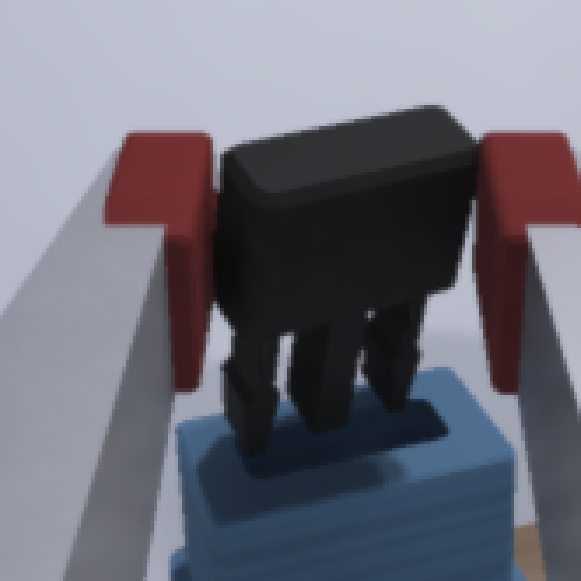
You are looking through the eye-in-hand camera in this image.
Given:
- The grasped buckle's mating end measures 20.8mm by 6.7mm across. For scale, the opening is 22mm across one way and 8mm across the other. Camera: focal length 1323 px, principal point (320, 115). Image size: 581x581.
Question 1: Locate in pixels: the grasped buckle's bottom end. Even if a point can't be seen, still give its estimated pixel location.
(315, 411)
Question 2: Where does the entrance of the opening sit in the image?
(342, 437)
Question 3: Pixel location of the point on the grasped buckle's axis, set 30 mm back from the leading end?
(350, 189)
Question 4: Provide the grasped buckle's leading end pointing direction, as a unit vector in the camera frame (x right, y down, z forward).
[-0.11, 0.82, 0.56]
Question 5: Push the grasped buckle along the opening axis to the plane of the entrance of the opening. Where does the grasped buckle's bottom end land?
(315, 421)
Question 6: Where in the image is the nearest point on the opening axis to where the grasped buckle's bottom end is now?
(342, 427)
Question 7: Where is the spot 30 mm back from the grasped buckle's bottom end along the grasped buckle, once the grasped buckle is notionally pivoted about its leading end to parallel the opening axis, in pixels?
(305, 153)
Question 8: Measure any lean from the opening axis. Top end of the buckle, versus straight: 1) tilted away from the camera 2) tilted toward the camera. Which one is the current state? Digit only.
2
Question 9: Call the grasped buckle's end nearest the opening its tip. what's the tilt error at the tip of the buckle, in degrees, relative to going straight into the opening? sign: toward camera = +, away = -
-12.6°
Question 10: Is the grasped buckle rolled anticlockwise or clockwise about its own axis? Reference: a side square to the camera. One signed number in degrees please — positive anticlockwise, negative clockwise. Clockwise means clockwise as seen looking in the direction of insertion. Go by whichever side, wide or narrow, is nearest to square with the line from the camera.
33.9
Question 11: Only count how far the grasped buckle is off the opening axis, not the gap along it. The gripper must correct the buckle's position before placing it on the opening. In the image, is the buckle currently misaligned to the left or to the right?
To the left
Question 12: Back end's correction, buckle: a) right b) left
b
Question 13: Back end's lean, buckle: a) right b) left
a
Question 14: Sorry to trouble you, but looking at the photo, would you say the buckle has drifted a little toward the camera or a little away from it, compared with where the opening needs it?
away
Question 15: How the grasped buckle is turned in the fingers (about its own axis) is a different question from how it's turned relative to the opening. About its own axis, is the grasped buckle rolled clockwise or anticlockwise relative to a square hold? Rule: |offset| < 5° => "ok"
anticlockwise
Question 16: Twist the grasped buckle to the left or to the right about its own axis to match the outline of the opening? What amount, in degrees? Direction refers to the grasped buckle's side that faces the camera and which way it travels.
left, 9.9°
